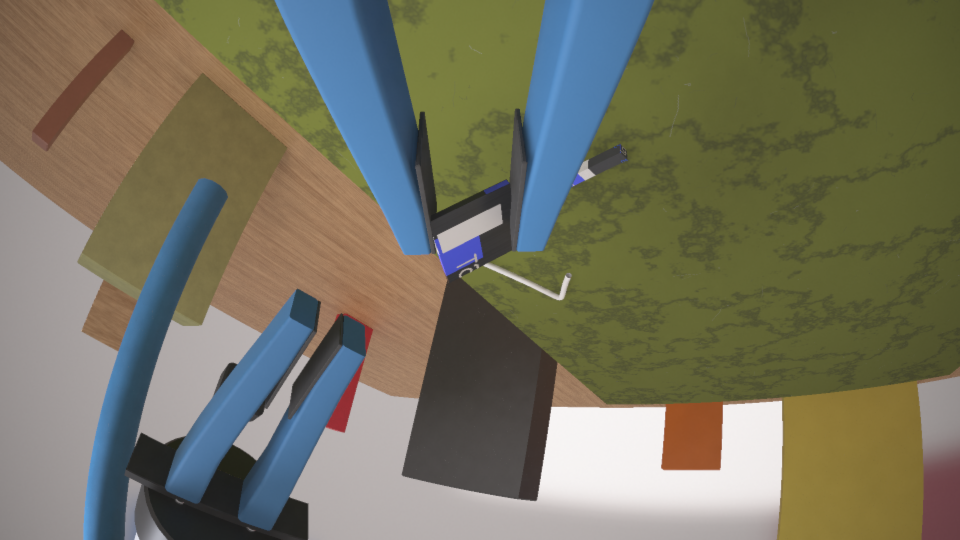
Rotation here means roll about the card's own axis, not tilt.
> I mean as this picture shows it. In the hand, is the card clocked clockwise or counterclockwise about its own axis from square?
counterclockwise
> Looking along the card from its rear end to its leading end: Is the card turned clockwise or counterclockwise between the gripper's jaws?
counterclockwise
